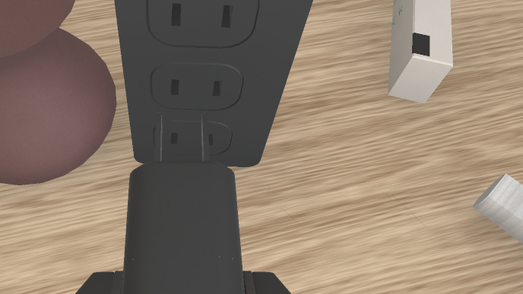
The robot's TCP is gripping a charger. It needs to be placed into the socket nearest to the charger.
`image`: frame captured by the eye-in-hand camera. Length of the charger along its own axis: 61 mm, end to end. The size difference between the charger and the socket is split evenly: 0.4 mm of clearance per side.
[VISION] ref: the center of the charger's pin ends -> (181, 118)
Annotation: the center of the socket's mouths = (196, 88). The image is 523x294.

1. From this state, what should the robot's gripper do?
Shift the charger 4.0 mm right and 1.2 mm to the far side. Then push it straight in.
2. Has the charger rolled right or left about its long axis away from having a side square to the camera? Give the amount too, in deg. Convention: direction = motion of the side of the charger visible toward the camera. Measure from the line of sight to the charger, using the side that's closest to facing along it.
0°
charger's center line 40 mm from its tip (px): (182, 256)
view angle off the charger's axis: 53°
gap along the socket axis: 12.2 mm
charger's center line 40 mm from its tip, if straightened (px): (178, 257)
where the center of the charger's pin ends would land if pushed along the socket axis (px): (182, 85)
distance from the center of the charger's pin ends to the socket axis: 4.2 mm
